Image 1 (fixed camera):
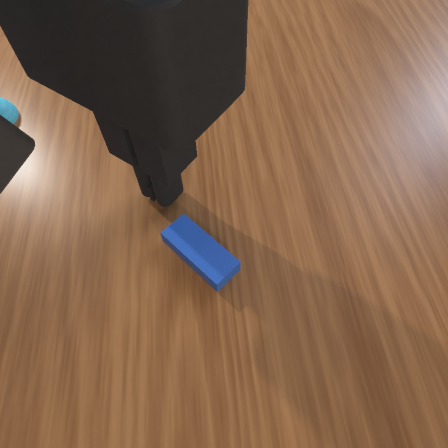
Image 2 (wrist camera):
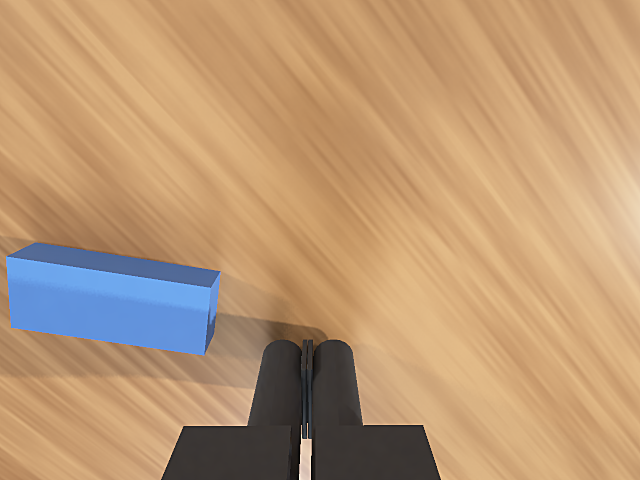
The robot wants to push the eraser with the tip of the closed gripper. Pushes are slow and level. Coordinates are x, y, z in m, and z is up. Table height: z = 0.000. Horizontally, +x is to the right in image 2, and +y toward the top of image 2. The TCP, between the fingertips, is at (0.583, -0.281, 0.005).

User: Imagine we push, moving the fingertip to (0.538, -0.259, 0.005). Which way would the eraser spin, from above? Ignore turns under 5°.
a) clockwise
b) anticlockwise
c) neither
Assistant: c

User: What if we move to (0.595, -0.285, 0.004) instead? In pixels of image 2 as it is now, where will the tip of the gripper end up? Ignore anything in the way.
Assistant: (346, 383)
